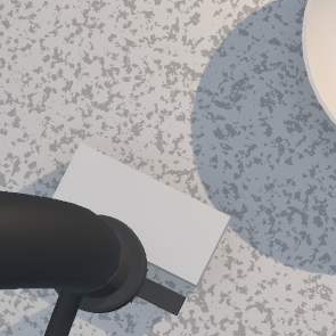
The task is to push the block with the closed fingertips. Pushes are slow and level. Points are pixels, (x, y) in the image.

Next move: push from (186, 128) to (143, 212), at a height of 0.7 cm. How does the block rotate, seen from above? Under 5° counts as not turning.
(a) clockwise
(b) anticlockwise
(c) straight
c
